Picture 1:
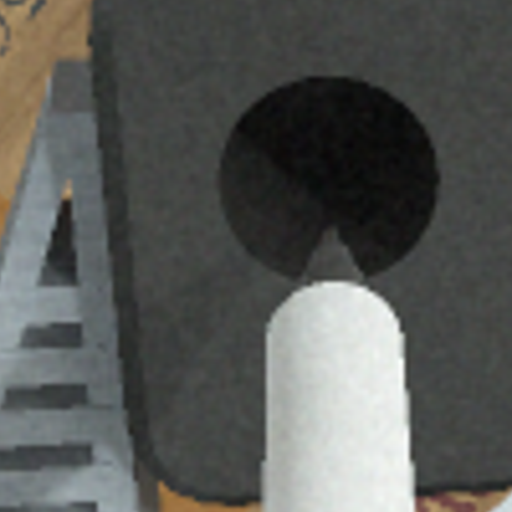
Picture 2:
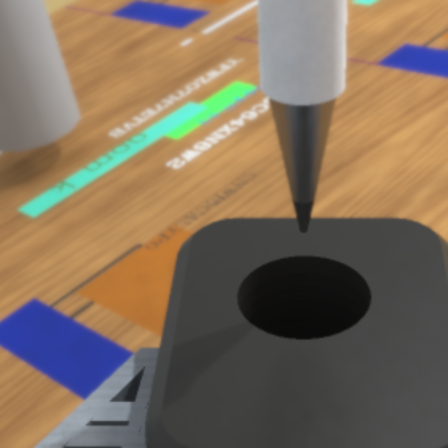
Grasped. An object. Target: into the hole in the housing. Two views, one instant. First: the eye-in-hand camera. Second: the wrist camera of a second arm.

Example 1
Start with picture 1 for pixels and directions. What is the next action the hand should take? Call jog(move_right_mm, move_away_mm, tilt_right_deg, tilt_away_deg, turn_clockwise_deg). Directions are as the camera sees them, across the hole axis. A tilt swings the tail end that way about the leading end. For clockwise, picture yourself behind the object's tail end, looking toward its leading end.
jog(0.0, 0.0, 0, 0, 0)
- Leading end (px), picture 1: (330,233)
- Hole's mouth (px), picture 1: (328,182)
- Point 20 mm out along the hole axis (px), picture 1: (332,302)
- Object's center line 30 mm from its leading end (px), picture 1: (336,435)
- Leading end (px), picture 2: (303,230)
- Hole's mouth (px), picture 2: (304,295)
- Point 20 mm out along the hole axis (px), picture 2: (303,141)
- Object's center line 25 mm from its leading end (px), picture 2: (302,13)
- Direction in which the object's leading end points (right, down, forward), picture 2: [0.00, 0.83, 0.55]
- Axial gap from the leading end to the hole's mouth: 8.9 mm
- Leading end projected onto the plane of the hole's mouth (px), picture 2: (304,295)
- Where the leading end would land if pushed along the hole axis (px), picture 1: (328,182)
